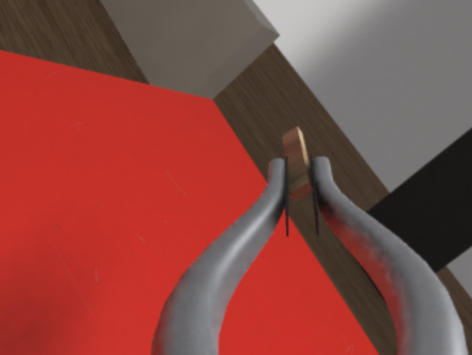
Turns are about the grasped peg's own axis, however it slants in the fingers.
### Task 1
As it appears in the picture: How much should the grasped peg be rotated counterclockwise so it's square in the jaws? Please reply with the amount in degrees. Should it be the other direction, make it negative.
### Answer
-29
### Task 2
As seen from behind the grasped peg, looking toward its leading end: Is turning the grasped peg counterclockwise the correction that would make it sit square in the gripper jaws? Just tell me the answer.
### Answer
No
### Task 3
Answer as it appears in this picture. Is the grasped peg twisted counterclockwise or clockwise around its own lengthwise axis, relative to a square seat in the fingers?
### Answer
Counterclockwise
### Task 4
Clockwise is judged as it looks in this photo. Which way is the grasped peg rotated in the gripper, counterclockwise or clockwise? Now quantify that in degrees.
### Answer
Counterclockwise, 29°
